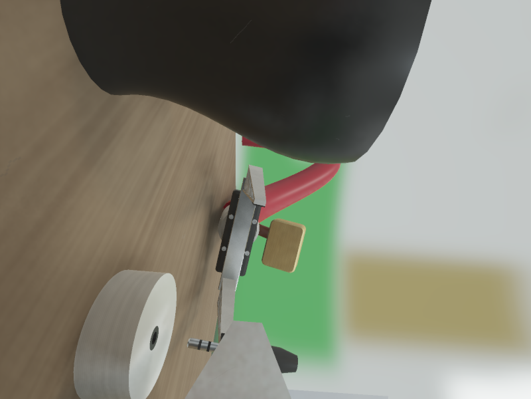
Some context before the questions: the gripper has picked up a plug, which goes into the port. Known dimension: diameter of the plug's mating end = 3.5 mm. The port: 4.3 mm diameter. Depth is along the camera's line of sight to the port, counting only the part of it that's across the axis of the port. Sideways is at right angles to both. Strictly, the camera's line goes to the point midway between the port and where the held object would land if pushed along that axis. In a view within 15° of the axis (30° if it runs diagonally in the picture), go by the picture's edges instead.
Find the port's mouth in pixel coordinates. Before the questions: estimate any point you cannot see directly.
(154, 338)

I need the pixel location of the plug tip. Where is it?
(188, 342)

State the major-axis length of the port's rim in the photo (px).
13

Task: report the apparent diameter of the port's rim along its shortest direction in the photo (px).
3

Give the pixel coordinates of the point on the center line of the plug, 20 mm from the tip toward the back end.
(238, 352)

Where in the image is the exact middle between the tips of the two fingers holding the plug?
(245, 345)

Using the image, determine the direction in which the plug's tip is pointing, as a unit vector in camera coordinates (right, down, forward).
[-0.97, -0.23, -0.06]

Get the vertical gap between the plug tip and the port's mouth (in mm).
12.1

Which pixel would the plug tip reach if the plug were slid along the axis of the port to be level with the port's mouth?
(156, 340)

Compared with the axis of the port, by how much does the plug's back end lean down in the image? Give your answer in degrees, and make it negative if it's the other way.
6

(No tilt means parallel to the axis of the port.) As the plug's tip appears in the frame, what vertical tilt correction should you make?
Tip tilted down

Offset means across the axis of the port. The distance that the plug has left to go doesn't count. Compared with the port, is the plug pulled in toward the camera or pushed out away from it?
Pushed out

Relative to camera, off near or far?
Far

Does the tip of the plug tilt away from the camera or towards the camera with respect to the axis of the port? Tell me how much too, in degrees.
5° towards

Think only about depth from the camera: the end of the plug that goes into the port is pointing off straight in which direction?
Toward the camera
